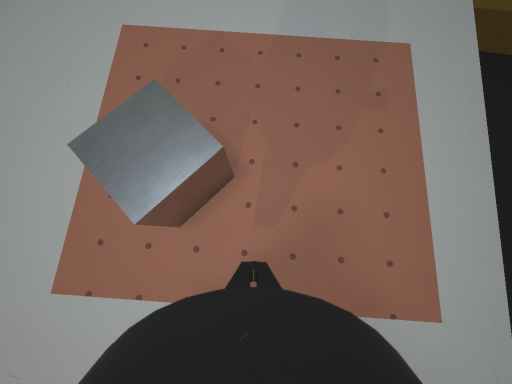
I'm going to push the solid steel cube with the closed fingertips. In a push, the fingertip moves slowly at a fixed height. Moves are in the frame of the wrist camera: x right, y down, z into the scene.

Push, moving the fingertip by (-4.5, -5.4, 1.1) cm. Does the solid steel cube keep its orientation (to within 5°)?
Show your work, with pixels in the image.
The push goes from (253, 264) to (195, 188).
In the image, it goes mostly up.
The center of mass is at (169, 164). Projected to the push's height, it's at (175, 169).
The push's line passes through the center of mass.
Pushing up, through the center of mass, slides it with almost no turn.
Answer: Yes

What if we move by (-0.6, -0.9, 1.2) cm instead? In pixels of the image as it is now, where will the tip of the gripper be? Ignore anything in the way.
(245, 247)

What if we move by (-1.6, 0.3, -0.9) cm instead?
(229, 274)

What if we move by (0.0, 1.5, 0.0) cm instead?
(253, 286)
